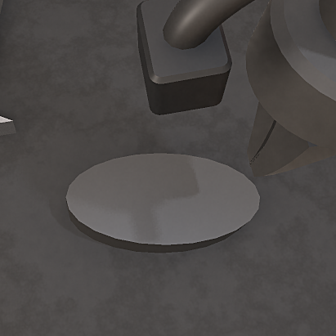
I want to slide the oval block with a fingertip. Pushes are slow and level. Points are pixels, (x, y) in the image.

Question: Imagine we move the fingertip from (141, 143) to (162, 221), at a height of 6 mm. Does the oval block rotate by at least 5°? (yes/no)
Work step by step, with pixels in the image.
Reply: In the image, it goes mostly down.
The center of mass is at (160, 203).
The push's line passes through the center of mass.
Pushing down, through the center of mass, slides it with almost no turn.
Answer: no
